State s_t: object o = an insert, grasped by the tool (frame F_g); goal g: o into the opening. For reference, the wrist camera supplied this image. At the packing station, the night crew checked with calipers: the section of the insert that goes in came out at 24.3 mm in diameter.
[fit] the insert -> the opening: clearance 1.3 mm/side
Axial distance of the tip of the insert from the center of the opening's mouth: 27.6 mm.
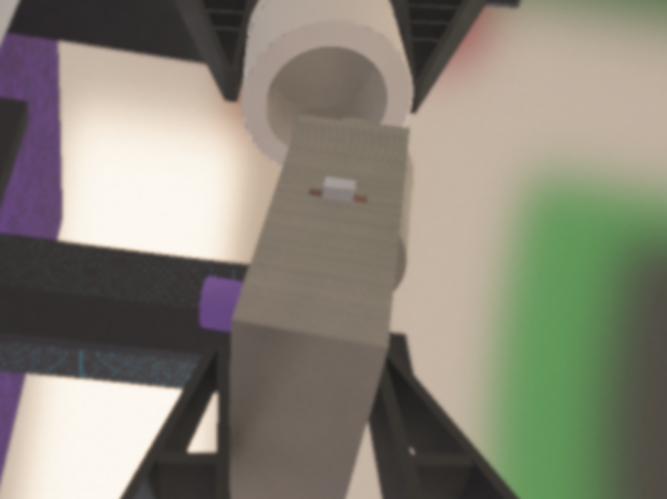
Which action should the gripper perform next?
Swing the insert's tail end 10.0° to the right and 2.6° away from the viewer, pivoting on its tip. Move the insert 3.2 mm to the left. Then push it straight in.

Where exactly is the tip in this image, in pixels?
(348, 173)

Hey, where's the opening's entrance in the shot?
(325, 105)

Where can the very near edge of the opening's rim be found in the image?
(319, 47)

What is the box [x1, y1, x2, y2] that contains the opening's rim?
[265, 46, 387, 157]

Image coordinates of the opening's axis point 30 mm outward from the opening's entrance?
(332, 184)

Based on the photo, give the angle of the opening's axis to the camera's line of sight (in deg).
28.9

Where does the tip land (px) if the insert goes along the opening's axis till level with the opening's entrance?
(340, 101)
